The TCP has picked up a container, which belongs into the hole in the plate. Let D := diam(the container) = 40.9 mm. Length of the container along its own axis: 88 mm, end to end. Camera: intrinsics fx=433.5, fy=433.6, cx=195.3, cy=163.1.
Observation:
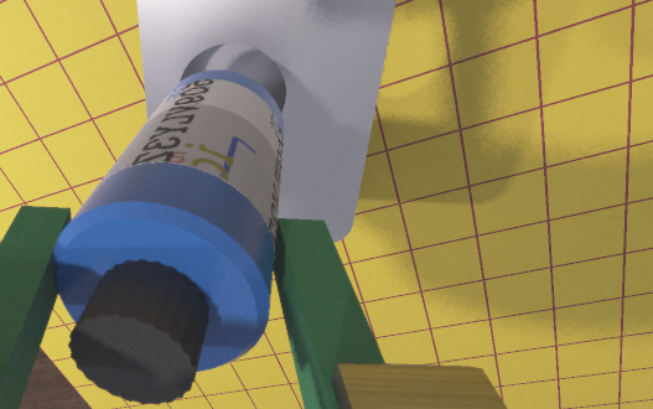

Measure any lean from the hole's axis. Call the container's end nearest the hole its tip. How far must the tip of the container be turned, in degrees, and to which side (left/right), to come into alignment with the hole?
5.4 degrees, left
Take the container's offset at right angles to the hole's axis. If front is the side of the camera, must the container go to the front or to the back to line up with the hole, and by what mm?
To the back, 2.7 mm.
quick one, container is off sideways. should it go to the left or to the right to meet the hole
to the right
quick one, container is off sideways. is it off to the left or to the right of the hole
to the left
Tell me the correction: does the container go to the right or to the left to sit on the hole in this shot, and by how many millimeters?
To the right, 2.2 millimeters
